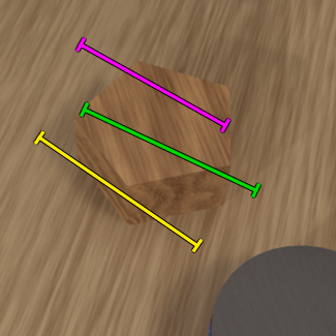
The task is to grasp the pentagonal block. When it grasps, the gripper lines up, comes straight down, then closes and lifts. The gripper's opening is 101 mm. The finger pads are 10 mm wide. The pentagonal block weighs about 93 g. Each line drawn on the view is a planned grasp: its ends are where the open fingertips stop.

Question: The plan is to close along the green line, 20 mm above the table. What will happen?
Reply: It's held firmly, and lifts cleanly.
